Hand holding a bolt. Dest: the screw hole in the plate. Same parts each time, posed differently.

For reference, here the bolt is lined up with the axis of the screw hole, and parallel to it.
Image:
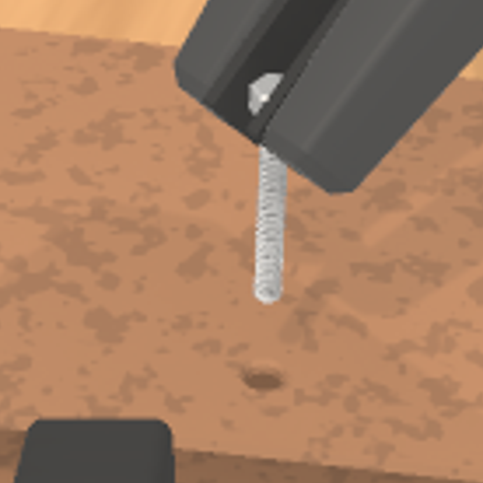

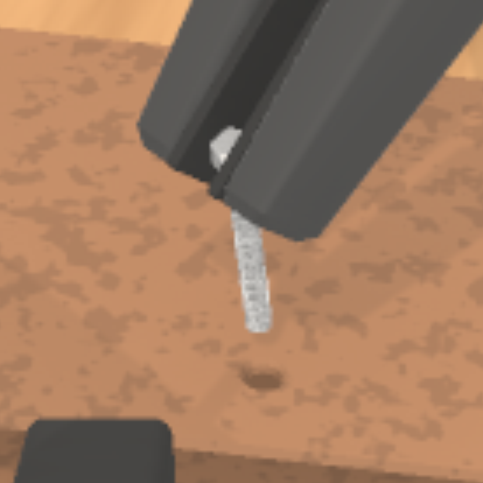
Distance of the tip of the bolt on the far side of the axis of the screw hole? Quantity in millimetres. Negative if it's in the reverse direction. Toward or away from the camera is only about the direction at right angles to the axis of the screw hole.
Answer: +4
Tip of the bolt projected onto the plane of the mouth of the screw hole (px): (258, 348)

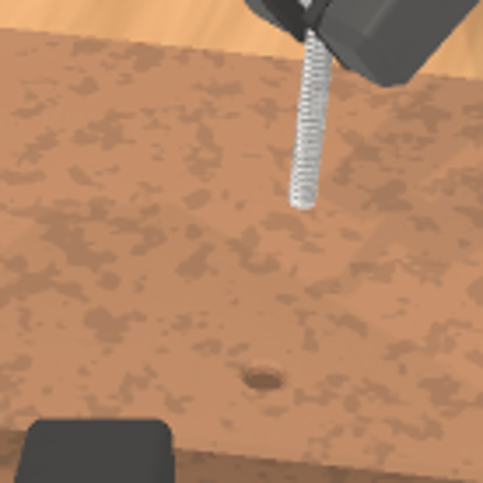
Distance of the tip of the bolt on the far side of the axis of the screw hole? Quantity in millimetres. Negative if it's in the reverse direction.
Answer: +2
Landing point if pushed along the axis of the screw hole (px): (292, 364)

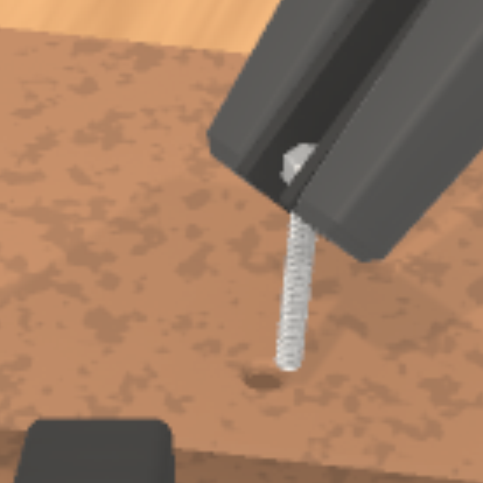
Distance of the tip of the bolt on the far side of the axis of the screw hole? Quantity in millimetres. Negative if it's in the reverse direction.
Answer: -3
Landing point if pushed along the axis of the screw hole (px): (286, 392)

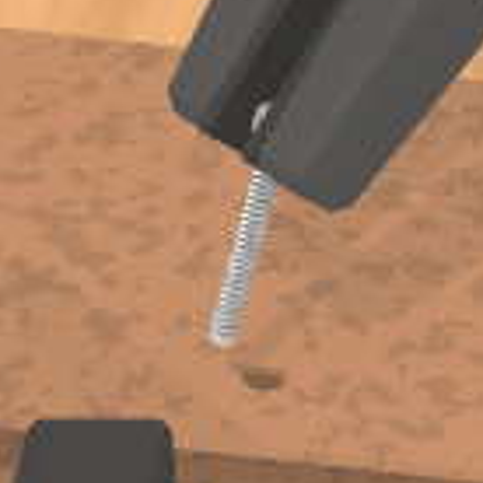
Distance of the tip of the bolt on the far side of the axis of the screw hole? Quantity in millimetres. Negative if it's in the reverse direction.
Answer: -4
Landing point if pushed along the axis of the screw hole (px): (219, 399)
